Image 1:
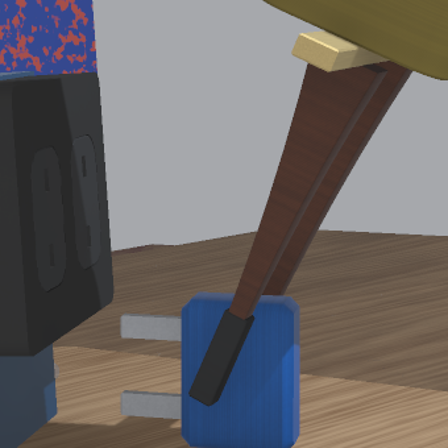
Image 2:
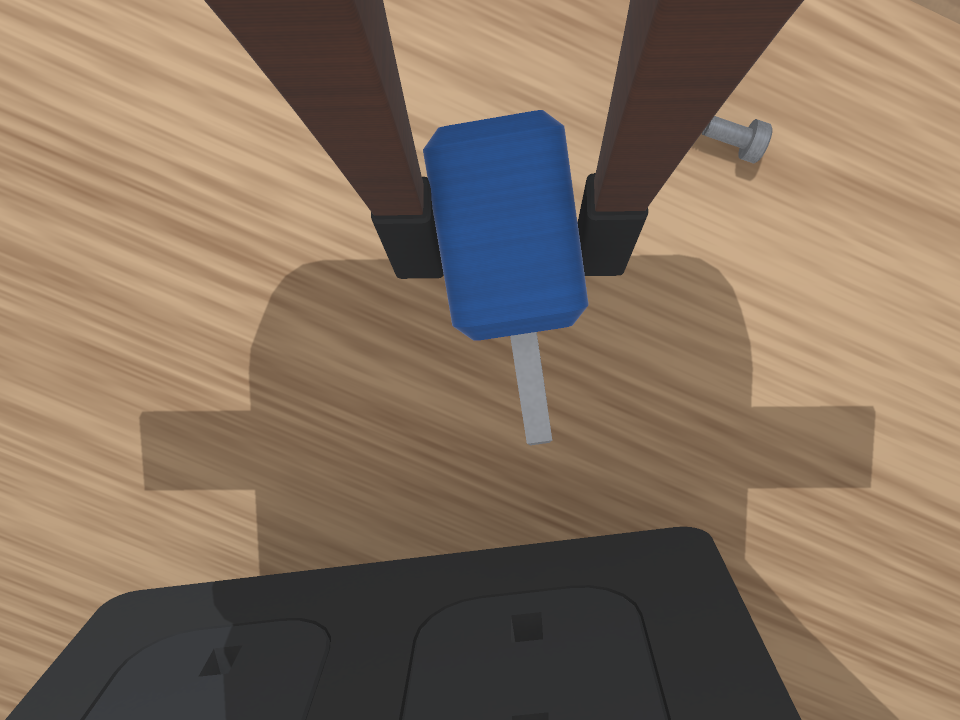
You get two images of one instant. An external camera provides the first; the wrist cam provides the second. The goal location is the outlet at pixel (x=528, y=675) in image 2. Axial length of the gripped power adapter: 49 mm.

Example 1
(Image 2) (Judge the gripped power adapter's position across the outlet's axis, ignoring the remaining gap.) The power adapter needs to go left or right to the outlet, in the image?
Left
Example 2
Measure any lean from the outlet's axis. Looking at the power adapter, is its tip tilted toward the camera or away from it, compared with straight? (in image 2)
toward
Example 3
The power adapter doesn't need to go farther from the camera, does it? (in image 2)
No, it doesn't.
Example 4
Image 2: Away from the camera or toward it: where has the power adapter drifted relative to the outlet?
Away from it
